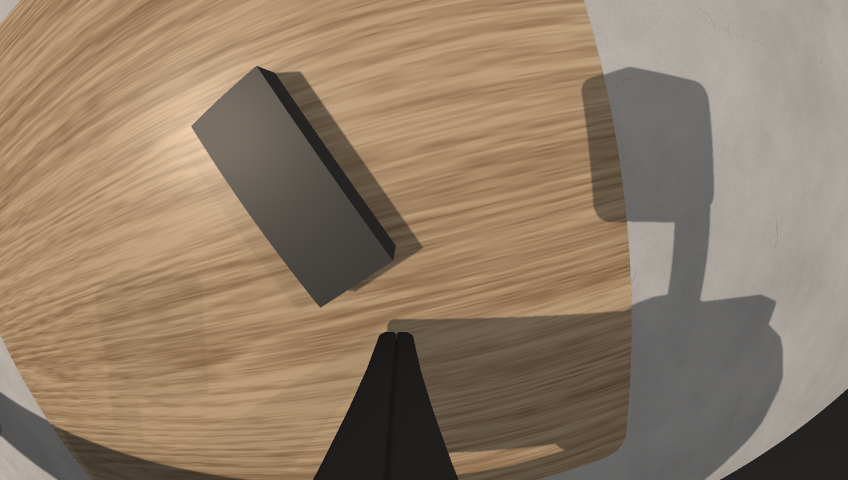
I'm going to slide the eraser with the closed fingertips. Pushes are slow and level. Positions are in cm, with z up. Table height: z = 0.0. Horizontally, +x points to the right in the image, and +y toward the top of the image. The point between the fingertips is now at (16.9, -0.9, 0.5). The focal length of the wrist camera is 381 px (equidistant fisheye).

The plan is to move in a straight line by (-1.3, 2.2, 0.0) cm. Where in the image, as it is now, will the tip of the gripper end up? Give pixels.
(348, 267)

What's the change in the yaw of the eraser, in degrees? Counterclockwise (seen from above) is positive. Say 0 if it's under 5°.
0

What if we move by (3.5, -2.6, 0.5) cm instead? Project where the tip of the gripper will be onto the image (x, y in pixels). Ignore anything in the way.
(506, 410)
